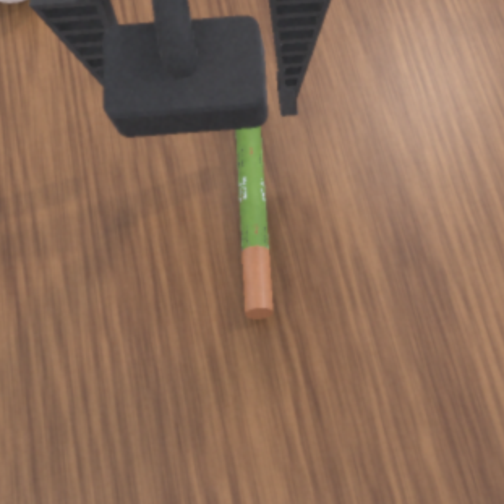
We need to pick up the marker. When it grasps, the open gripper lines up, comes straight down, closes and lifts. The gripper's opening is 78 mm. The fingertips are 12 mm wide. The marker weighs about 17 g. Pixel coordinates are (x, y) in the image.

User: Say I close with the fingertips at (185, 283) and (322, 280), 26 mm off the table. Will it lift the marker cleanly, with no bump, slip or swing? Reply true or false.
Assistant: false
